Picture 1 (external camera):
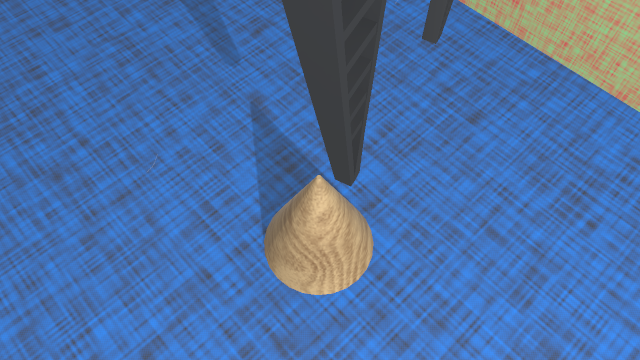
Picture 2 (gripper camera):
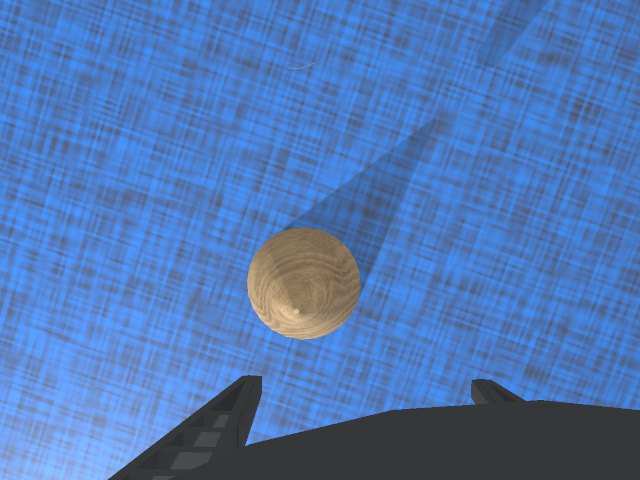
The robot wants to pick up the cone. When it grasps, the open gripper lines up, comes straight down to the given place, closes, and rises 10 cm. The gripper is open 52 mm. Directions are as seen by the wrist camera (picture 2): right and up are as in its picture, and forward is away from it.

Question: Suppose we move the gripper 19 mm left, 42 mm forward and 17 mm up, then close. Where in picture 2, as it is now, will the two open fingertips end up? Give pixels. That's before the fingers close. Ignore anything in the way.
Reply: (217, 300) and (377, 302)

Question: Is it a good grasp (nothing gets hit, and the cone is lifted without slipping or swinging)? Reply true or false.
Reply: true
